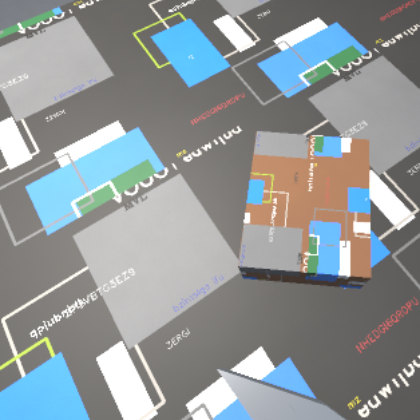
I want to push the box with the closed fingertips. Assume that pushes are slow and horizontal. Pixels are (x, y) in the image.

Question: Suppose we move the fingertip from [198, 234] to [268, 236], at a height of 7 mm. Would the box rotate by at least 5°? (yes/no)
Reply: yes
